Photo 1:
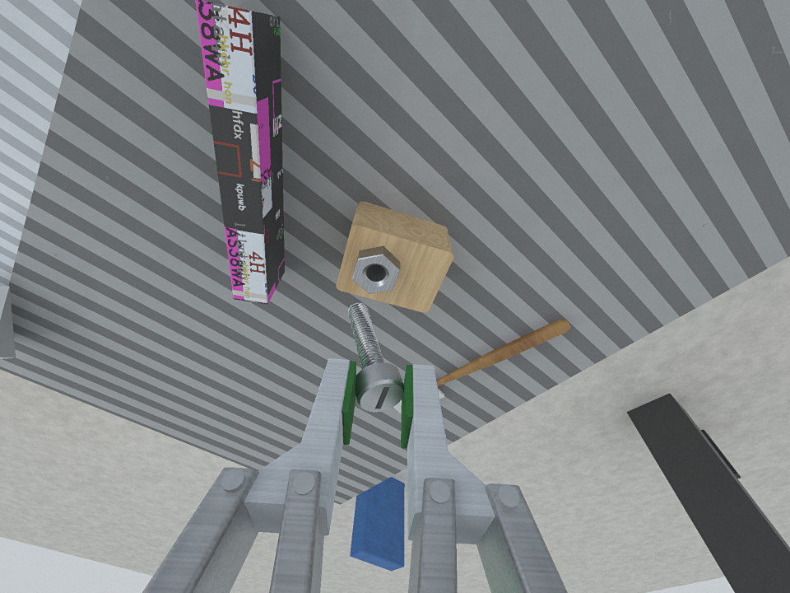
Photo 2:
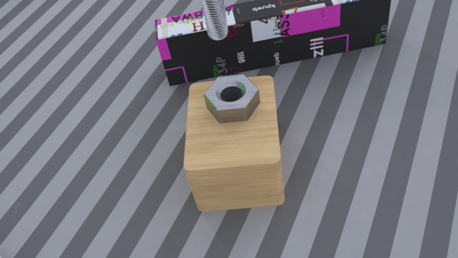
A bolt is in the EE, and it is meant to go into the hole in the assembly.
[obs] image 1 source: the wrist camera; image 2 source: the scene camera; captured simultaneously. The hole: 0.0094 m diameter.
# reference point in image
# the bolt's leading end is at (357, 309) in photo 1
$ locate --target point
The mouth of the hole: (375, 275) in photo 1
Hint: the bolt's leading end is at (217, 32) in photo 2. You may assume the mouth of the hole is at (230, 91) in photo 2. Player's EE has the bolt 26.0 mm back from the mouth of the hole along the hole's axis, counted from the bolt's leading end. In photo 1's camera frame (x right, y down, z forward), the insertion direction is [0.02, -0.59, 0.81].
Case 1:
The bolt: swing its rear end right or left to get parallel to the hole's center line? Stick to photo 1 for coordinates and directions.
left
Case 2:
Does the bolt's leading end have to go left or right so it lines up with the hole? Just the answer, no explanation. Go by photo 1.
right
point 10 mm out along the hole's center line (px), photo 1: (374, 287)
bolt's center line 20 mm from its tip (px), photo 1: (367, 344)
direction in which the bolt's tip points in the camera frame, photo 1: [-0.26, -0.60, 0.76]
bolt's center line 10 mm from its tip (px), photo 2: (215, 15)
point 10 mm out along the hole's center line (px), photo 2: (227, 72)
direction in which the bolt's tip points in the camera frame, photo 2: [0.08, 0.44, 0.90]
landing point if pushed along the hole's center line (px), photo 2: (227, 82)
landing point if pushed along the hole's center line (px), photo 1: (363, 274)
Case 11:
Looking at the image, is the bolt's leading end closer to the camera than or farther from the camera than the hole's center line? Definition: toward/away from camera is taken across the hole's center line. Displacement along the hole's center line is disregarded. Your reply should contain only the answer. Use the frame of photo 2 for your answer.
farther
